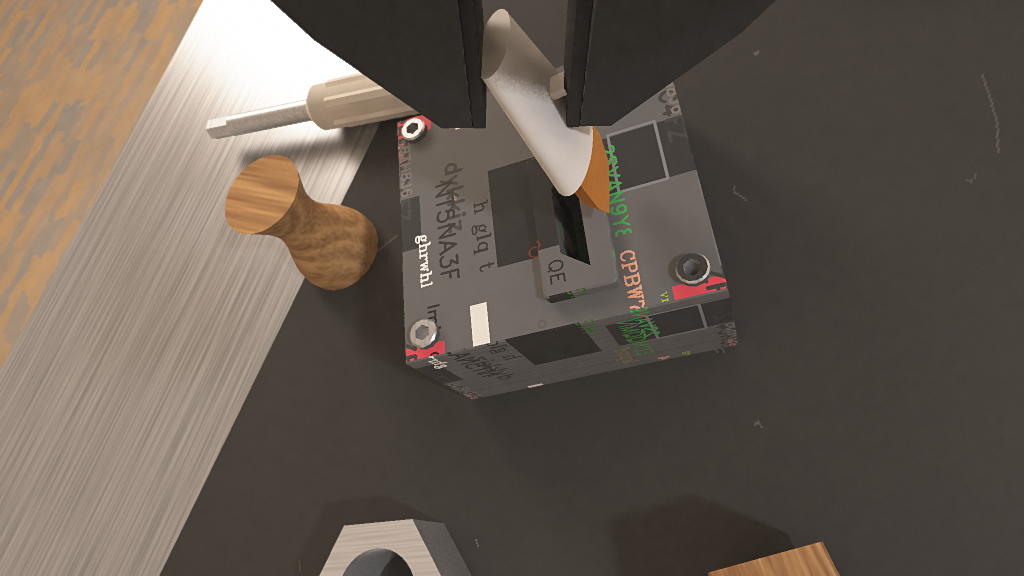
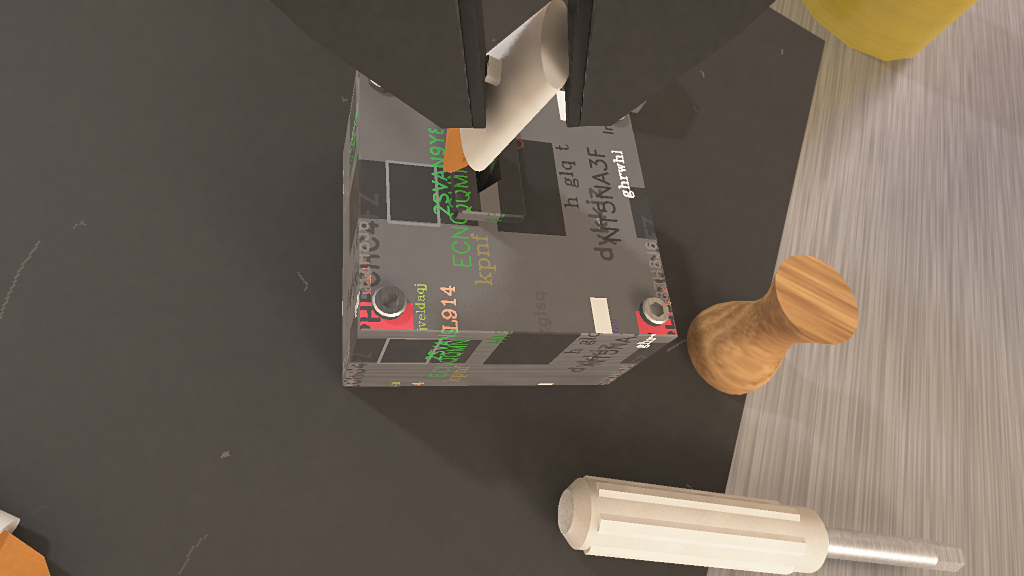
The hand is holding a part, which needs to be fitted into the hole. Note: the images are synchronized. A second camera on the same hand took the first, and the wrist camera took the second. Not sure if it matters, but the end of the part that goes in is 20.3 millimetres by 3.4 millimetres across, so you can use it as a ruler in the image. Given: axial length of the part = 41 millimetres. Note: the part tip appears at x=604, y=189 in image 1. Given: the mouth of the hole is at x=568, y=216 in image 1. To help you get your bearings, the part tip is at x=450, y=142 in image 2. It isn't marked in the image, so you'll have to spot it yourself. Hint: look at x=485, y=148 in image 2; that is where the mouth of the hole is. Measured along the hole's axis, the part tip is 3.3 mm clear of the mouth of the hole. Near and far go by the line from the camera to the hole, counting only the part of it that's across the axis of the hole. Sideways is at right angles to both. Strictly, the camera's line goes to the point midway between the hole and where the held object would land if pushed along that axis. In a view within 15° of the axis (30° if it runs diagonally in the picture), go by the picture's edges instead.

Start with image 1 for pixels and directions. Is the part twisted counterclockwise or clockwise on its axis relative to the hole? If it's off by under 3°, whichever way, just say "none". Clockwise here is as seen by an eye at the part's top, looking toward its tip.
clockwise
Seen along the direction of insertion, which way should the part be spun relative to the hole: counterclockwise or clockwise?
It should be spun counterclockwise.
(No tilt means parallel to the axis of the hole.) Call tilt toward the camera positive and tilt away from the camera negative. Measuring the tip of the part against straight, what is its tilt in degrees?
+14°
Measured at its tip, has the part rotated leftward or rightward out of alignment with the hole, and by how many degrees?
Rightward, 8°
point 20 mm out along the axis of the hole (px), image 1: x=539, y=168
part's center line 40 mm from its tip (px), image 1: x=498, y=48
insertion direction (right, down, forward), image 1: [0.35, 0.36, 0.86]
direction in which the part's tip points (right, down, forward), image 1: [0.54, 0.48, 0.69]
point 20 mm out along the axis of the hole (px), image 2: x=513, y=88
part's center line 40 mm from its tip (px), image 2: x=552, y=47
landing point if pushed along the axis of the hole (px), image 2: x=447, y=151
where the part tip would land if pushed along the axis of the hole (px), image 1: x=607, y=196
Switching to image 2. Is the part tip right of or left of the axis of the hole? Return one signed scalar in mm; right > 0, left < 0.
-7.6
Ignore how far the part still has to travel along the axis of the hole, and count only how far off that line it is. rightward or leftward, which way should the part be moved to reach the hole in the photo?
rightward
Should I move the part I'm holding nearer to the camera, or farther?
I should move it farther.
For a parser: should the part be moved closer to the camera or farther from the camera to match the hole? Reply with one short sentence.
It should be moved farther from the camera.
